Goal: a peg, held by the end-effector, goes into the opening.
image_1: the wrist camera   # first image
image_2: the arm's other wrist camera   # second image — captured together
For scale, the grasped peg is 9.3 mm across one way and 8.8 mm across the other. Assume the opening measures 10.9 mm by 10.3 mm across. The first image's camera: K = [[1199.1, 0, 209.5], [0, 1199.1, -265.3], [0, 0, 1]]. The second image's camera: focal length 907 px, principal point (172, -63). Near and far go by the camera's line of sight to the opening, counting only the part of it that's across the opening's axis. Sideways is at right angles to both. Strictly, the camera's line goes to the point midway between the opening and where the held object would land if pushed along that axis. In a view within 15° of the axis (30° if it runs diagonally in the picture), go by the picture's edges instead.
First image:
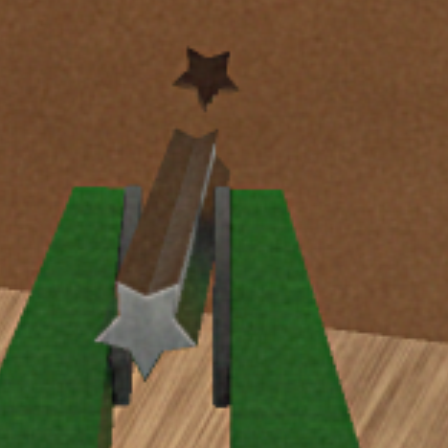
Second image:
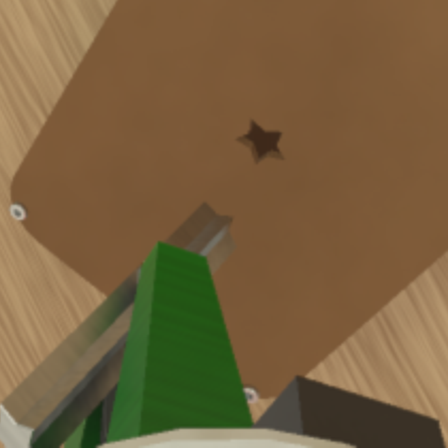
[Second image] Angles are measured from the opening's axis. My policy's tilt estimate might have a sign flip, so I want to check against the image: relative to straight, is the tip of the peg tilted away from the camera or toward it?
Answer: The tip is tilted away from the camera.
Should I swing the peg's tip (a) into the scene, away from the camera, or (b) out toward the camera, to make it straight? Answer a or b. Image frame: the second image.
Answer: b
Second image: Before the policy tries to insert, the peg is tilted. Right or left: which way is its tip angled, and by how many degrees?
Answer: Right, 10 degrees
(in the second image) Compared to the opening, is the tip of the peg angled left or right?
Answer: Right.
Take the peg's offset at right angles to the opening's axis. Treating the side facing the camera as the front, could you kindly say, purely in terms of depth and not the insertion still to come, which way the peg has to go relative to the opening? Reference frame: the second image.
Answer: Toward the back
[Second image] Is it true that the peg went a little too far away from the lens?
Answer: No
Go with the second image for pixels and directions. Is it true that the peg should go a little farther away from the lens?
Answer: Yes
